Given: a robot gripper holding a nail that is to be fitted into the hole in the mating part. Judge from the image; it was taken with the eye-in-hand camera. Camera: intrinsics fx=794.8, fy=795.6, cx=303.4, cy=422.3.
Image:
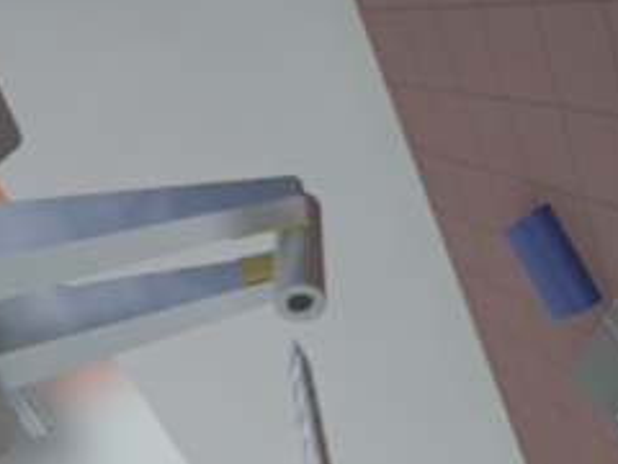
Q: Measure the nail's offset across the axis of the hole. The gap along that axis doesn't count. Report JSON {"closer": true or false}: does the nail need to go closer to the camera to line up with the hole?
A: {"closer": false}

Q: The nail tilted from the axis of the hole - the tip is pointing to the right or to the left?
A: left

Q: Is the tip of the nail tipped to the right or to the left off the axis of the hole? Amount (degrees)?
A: left, 7°

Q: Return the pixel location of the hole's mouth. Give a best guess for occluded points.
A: (300, 304)

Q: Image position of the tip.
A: (294, 340)

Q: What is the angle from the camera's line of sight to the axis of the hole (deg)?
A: 46°

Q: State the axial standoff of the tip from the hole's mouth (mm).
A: 14.1 mm

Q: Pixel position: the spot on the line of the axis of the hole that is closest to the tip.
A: (302, 349)

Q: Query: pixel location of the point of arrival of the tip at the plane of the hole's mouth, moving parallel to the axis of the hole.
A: (293, 294)
